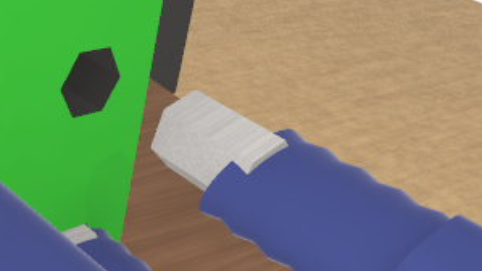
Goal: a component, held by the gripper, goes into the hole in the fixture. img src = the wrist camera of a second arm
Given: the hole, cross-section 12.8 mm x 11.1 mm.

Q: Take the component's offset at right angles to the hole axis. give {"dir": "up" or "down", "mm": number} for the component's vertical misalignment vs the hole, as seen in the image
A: {"dir": "up", "mm": 1.3}
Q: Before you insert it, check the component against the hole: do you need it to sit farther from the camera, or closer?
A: Farther
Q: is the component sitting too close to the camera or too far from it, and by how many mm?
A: too close to the camera, 0.8 mm
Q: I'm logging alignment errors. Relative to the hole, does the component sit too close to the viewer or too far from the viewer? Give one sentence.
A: It sits too close to the viewer.
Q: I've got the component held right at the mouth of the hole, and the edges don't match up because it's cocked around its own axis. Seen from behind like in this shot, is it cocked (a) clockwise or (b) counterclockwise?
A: b
